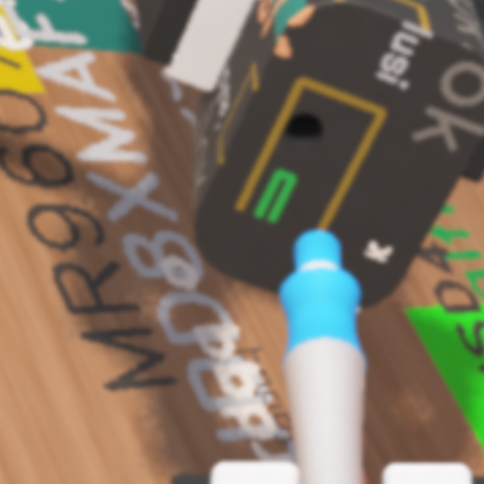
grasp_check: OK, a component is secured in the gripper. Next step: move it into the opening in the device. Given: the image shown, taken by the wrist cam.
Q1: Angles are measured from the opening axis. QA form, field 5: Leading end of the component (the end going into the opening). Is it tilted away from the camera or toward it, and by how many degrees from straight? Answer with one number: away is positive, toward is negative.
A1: -10°
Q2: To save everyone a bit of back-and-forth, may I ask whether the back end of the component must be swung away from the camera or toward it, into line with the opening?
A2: Toward
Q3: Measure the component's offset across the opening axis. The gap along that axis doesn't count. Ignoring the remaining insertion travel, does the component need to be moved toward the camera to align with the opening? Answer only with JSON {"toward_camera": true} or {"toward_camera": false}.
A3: {"toward_camera": false}
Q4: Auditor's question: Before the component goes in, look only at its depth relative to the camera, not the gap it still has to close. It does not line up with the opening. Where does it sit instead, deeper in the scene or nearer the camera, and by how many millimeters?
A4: Nearer the camera, 3.3 mm
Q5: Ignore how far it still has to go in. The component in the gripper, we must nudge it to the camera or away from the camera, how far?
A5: Away from the camera, 3.3 mm.
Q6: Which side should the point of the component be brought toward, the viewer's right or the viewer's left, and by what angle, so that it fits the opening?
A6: The viewer's left, 2°
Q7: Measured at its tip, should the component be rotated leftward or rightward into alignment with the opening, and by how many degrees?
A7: Leftward, 2°
